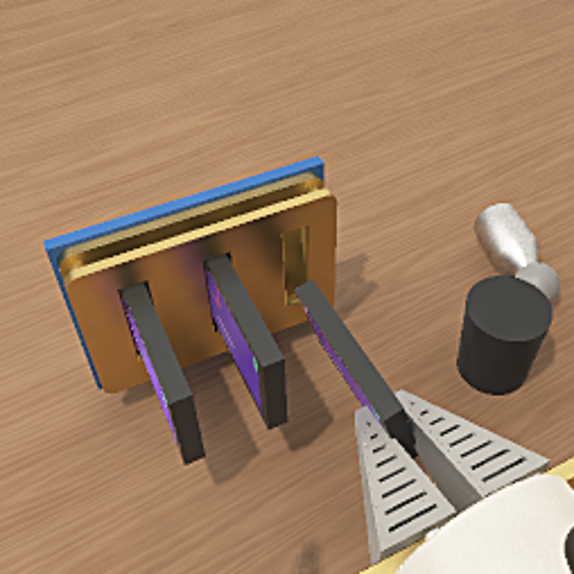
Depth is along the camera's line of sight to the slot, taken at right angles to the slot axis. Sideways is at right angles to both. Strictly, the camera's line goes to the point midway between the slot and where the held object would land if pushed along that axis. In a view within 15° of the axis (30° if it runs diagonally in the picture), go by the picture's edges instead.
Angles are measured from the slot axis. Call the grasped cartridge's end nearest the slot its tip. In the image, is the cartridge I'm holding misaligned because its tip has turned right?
No
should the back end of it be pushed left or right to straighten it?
left
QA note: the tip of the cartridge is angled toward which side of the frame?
Left
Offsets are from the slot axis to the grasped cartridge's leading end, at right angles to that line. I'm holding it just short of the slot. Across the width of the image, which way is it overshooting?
To the left.
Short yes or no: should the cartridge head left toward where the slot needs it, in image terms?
No
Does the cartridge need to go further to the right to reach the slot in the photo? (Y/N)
Y
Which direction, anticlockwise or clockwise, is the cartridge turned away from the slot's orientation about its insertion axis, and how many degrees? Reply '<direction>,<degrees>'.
anticlockwise,16
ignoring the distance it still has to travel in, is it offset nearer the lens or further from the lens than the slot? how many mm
further from the lens, 5.3 mm
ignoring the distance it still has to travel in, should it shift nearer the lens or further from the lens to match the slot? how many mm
nearer the lens, 5.3 mm
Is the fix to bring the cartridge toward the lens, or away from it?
Toward the lens, 5.3 mm.
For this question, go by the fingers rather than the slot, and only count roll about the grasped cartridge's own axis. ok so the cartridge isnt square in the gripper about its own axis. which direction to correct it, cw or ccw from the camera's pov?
cw
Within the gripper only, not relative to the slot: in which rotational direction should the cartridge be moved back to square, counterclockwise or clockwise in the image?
Clockwise
